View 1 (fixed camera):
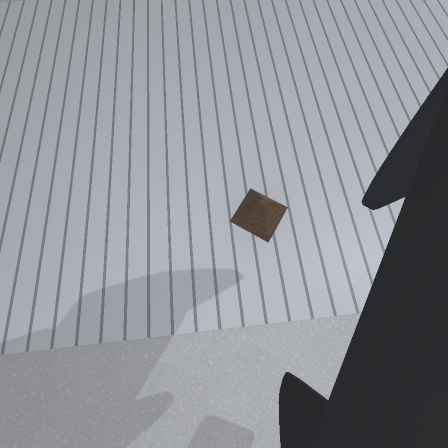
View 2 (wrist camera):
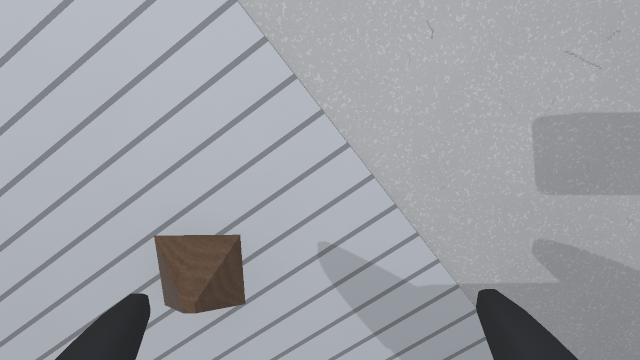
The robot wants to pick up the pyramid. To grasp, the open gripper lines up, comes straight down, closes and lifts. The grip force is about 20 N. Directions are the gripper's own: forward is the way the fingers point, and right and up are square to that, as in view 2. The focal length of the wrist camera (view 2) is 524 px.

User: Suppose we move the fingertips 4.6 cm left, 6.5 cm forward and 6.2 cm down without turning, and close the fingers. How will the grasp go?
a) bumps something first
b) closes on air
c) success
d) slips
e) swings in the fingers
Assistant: b

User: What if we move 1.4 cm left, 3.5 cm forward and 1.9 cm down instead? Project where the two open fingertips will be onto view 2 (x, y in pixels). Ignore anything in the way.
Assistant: [144, 281] and [392, 278]

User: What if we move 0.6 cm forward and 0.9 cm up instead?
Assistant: [150, 259] and [473, 255]

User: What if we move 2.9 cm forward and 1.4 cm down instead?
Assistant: [183, 278] and [442, 275]

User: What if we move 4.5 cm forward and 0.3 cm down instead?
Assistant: [190, 220] and [434, 218]

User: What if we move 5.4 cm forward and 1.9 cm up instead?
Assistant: [188, 143] and [434, 141]

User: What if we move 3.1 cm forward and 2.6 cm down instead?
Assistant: [188, 307] and [437, 304]

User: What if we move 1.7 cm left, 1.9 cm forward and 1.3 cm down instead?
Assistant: [114, 297] and [392, 294]
